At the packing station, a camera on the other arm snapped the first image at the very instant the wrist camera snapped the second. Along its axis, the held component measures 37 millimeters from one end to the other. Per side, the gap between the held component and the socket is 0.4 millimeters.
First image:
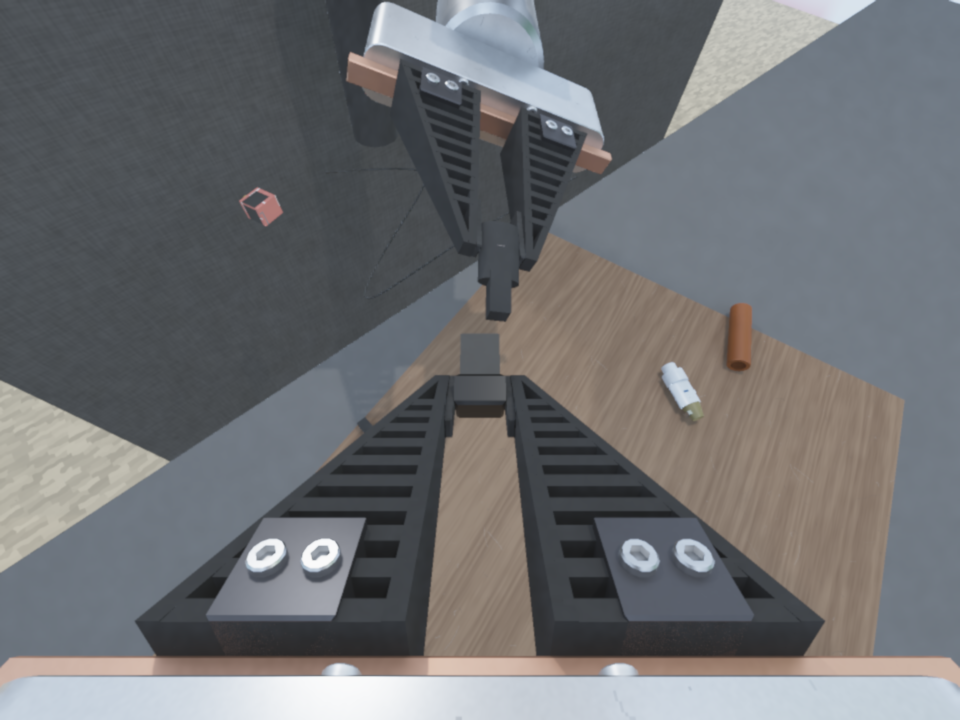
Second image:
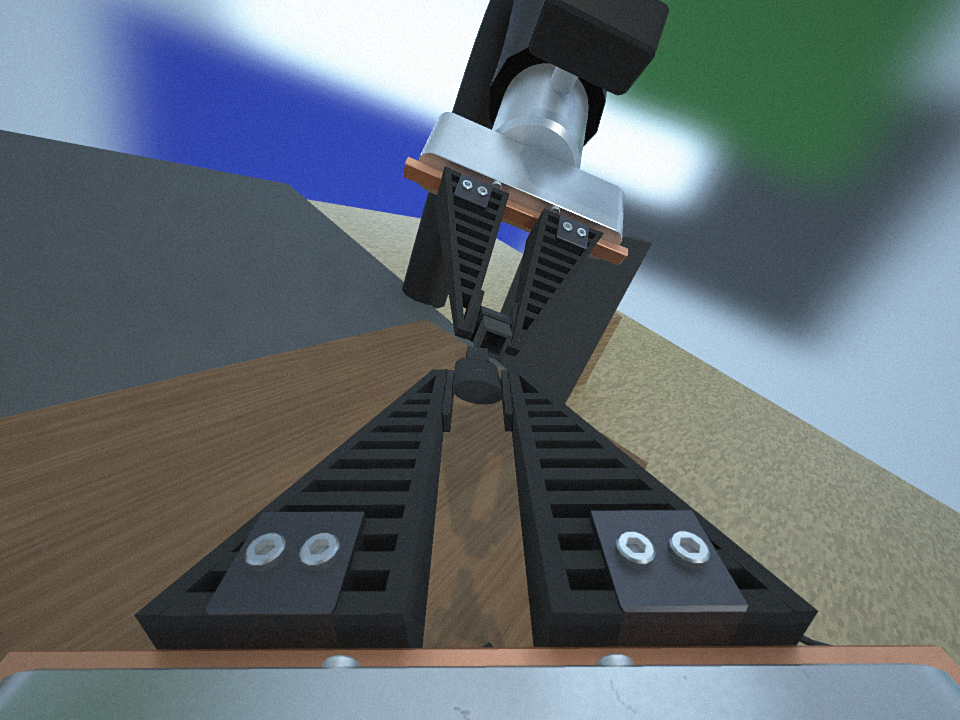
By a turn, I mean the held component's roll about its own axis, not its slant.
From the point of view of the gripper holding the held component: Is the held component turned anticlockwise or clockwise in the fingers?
Clockwise

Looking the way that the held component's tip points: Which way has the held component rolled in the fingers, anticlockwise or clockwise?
Clockwise

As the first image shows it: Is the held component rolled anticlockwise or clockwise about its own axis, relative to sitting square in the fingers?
Anticlockwise

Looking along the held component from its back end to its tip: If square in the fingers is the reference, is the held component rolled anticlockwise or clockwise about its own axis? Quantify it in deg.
Clockwise, 10°
